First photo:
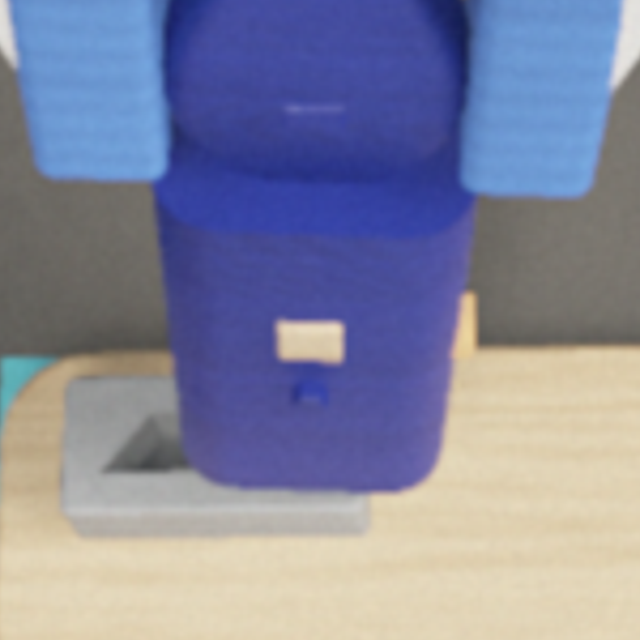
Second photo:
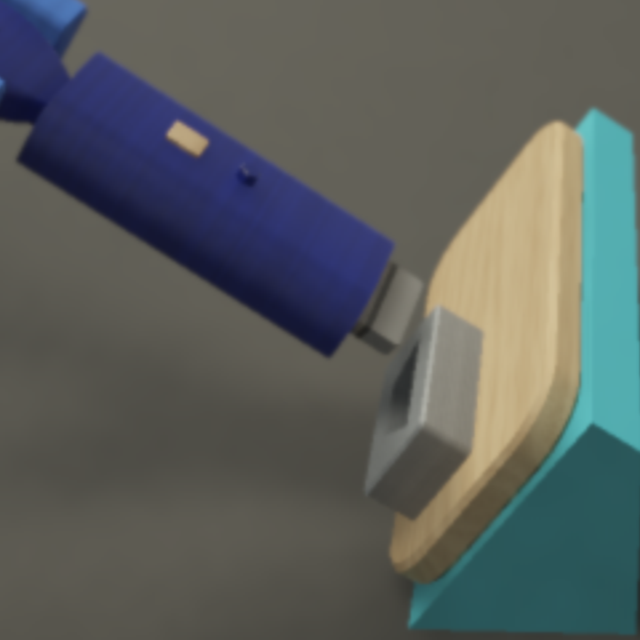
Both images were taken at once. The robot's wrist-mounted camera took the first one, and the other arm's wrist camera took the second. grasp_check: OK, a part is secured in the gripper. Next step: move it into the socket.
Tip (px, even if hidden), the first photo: (312, 462)
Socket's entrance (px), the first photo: (211, 441)
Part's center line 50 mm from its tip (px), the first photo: (315, 157)
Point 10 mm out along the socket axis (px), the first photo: (193, 396)
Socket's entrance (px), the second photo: (401, 394)
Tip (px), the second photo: (403, 325)
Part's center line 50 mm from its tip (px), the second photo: (54, 102)
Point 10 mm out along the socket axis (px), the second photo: (331, 353)
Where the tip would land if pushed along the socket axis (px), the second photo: (421, 336)
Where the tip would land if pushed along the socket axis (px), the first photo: (316, 474)
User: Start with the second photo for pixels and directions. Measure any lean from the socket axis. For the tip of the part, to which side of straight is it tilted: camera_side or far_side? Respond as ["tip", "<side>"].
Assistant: ["tip", "camera_side"]
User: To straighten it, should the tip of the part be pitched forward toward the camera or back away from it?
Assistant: The tip should be pitched back away from the camera.
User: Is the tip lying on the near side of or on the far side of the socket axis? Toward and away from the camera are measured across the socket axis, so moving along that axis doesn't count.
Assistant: Far side
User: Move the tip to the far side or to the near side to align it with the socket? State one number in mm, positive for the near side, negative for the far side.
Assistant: +6.6
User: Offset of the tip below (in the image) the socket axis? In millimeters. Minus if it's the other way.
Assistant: -7.4
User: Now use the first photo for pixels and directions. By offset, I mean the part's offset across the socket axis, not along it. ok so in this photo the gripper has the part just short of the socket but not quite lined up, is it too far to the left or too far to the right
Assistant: too far to the right
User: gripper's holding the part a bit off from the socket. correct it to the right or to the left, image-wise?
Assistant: to the left
